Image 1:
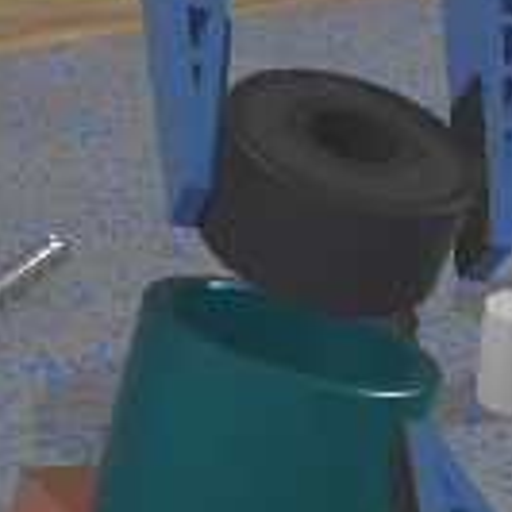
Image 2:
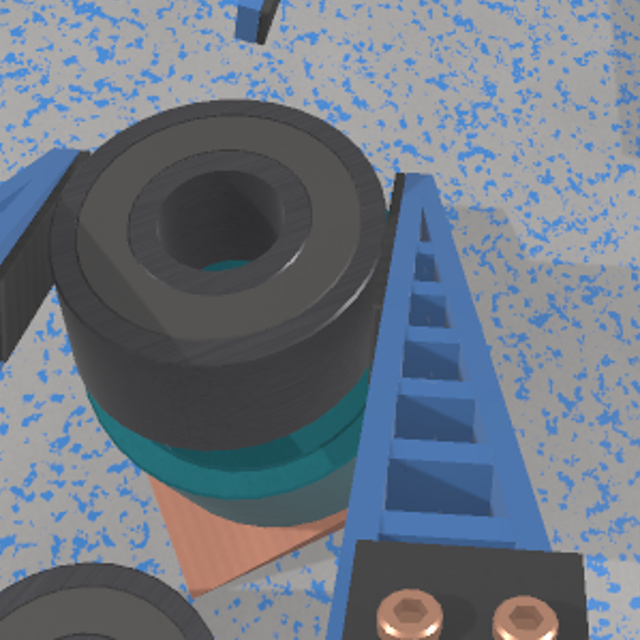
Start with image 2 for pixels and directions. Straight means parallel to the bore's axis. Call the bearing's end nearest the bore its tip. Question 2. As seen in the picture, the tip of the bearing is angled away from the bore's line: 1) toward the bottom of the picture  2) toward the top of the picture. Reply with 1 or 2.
1
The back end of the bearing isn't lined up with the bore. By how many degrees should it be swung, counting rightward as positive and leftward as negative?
-3°
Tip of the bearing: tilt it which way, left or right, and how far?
3° to the right
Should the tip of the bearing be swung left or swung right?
It should be swung right.
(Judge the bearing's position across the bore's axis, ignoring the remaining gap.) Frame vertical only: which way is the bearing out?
Toward the bottom
